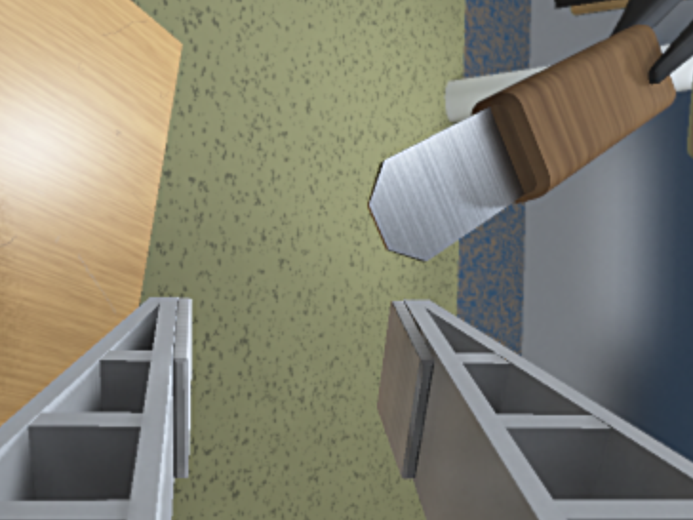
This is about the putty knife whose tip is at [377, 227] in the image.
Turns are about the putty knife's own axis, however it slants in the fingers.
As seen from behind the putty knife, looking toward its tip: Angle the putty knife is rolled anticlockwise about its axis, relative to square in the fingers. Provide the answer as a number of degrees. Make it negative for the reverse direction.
-18
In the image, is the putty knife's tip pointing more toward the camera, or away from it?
Toward
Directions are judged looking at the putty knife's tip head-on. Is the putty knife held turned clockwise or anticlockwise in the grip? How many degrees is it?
Anticlockwise, 18°
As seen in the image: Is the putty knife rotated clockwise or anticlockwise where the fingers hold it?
Anticlockwise
